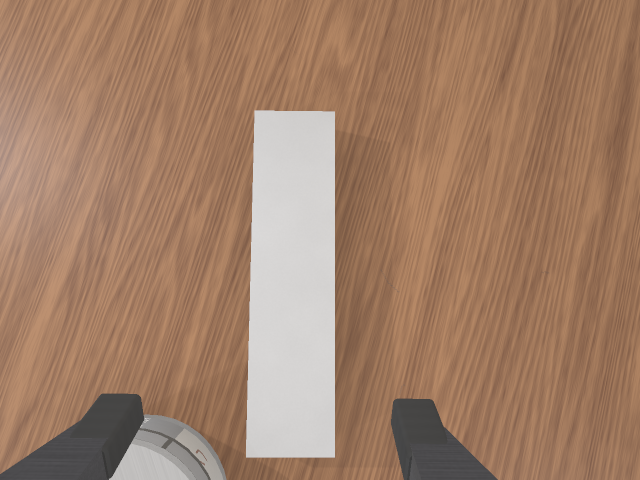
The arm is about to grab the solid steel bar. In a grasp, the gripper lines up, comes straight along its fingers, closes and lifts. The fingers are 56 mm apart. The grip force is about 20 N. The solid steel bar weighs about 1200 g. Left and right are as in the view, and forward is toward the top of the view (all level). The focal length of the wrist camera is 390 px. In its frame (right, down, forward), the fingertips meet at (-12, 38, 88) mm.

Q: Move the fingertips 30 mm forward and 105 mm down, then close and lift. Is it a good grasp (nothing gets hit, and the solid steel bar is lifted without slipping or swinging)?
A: Yes

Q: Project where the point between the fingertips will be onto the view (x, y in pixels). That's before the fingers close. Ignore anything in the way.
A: (293, 281)

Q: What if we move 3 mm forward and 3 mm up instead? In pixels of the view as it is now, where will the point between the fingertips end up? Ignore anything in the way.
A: (266, 400)

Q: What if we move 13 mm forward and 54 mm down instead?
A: (286, 325)

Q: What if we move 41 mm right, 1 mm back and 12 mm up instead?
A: (467, 433)

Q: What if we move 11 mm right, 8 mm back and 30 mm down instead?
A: (315, 404)

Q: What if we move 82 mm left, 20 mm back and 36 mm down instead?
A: (17, 442)

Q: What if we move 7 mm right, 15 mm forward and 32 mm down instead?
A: (301, 325)

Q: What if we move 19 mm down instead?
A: (275, 387)
